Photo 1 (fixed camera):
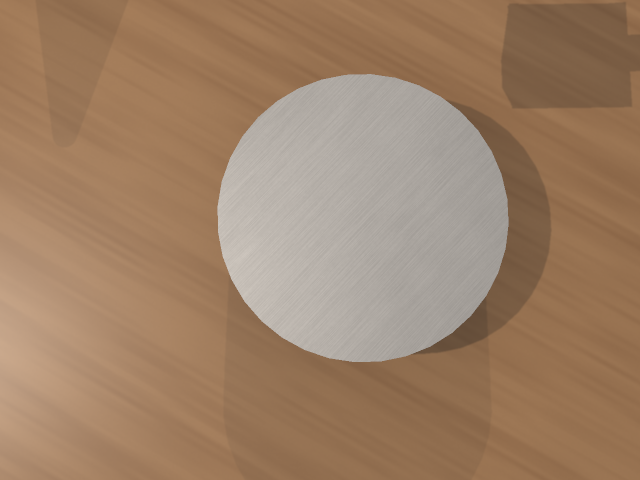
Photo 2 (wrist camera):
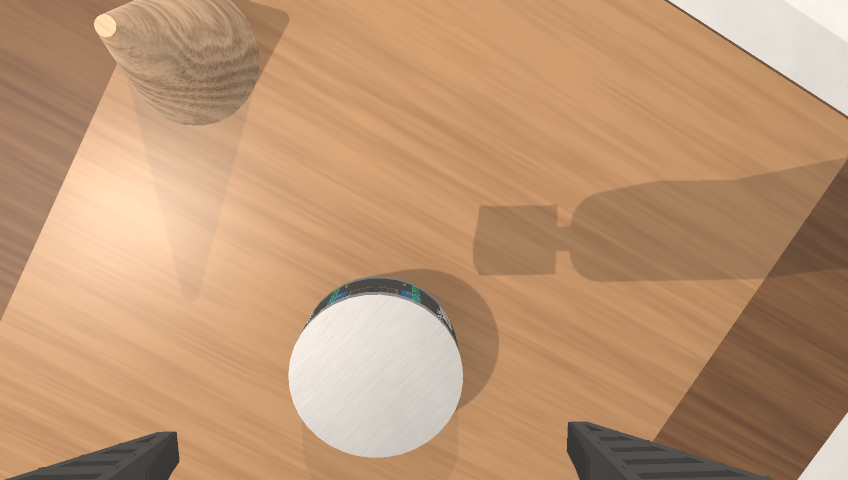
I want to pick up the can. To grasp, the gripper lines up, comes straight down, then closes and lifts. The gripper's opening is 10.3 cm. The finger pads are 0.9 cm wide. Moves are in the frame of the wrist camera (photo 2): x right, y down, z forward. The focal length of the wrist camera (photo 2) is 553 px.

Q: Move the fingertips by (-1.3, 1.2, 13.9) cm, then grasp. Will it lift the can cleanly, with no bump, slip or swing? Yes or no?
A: Yes

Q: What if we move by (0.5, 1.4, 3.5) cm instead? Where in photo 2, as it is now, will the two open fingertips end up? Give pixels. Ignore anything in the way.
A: (240, 450) and (554, 442)

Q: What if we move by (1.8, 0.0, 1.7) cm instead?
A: (265, 424) and (612, 415)

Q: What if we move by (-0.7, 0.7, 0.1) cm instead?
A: (156, 472) and (541, 462)
